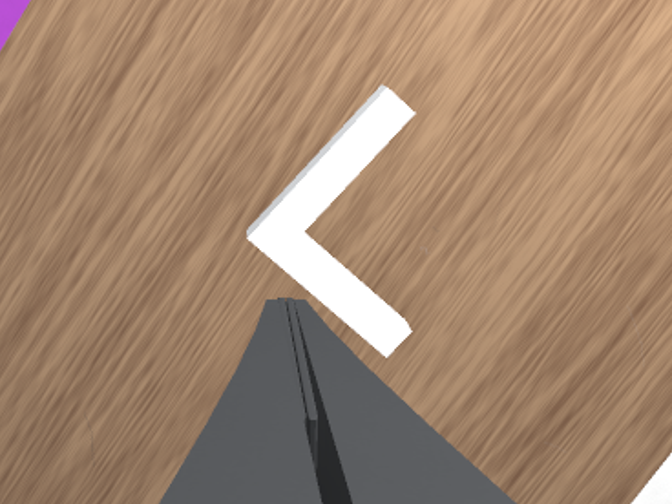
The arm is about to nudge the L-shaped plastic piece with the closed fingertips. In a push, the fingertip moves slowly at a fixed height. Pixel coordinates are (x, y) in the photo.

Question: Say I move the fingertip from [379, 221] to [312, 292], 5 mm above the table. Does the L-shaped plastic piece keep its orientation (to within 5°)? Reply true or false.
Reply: false
